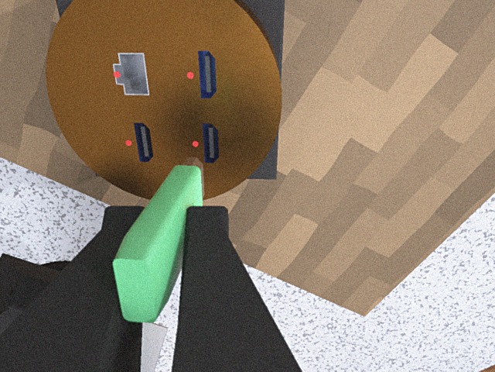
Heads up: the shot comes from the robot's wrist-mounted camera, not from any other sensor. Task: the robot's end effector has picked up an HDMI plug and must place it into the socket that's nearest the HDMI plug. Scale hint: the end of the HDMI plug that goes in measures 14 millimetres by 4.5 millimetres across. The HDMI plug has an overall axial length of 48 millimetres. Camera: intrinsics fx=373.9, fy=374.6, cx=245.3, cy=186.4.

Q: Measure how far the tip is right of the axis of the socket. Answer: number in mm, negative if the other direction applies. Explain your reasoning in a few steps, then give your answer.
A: Tip at (196, 178), socket at (211, 143)
Gap along the axis ≈ 22.2 mm
Pushed straight in, it lands at (206, 147)
Its miss has a component of 3.7 px left
Scale that way ≈ 2.91 px/mm
Offset = 3.7 / 2.91 = 1.3 mm
So: -1.3
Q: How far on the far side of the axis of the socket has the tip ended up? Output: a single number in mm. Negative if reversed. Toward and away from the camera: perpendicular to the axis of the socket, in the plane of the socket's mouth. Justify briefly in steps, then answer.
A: Tip at (196, 178), socket at (211, 143)
Gap along the axis ≈ 22.2 mm
Pushed straight in, it lands at (206, 147)
Its miss has a component of 5.2 px away from the camera
Scale that way ≈ 2.63 px/mm
Offset = 5.2 / 2.63 = 2.0 mm
So: 2.0
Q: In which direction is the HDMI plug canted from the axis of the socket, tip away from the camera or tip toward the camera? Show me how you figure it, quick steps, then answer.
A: Tip at (196, 178)
30 mm back along its center line: (165, 235)
If it were straight, that would be at (176, 243)
The difference has a component of 3.8 px toward the camera
At about 3.45 px/mm, that's 3.8 / 3.45 = 1.1 mm
Its back end leans asin(1.1 / 30) = 2° that way, so its tip points away from the camera
So: Away
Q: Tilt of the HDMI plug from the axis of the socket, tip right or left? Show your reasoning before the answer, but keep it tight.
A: Tip at (196, 178)
30 mm back along its center line: (165, 235)
If it were straight, that would be at (176, 243)
The difference has a component of 12.4 px left
At about 4.49 px/mm, that's 12.4 / 4.49 = 2.8 mm
Its back end leans asin(2.8 / 30) = 5° that way, so its tip points right
So: Right
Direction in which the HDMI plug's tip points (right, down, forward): [0.11, -0.45, 0.89]
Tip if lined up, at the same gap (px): (202, 174)
